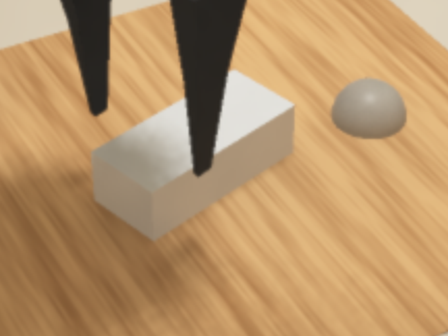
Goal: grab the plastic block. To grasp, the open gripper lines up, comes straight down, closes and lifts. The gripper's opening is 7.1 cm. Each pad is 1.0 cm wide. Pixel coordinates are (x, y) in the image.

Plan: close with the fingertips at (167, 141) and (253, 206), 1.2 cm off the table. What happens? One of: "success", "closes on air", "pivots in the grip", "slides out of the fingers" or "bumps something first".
bumps something first
